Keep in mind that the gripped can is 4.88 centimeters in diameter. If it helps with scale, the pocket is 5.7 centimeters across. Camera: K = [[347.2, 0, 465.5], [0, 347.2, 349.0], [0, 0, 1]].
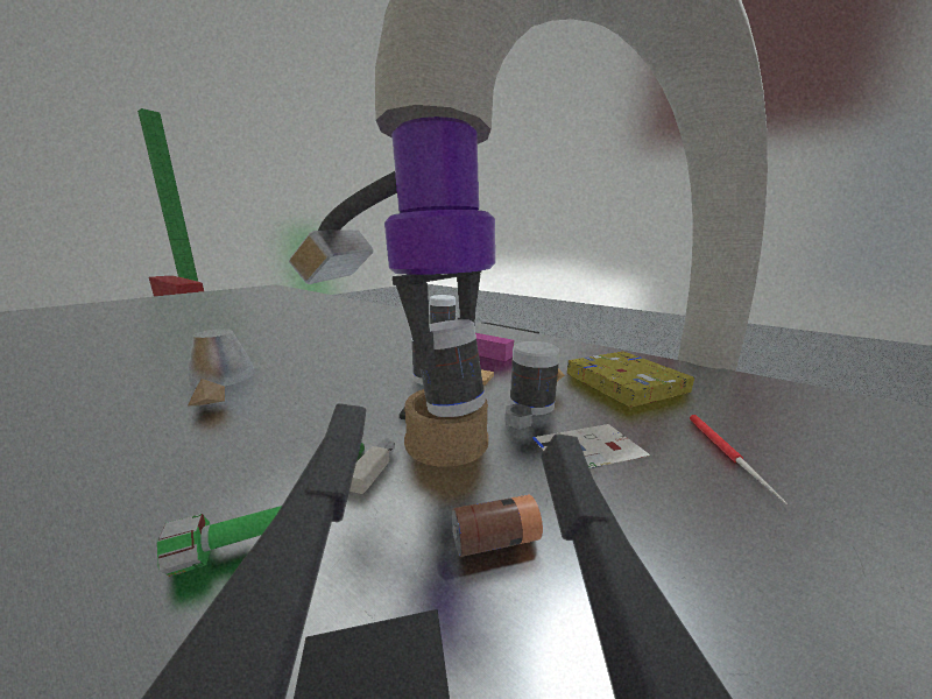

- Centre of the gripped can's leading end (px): (456, 405)
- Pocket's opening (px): (446, 402)
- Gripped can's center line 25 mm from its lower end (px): (452, 377)
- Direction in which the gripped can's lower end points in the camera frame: [0.15, 0.96, 0.22]
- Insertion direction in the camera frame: [-0.01, 0.95, 0.31]
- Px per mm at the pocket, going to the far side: 0.5
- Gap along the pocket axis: 5.7 mm
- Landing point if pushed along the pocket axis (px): (456, 411)
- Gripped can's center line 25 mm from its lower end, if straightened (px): (457, 378)
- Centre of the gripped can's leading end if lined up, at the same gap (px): (446, 396)
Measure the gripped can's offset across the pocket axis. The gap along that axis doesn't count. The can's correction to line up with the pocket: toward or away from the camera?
Away
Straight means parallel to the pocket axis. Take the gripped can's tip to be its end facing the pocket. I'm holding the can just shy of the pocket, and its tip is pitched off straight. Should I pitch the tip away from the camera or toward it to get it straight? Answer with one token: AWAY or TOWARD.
AWAY
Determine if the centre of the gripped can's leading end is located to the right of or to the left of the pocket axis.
Right
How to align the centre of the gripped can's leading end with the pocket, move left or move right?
Left
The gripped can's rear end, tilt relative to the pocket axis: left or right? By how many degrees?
9° left
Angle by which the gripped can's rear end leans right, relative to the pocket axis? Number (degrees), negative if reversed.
-9
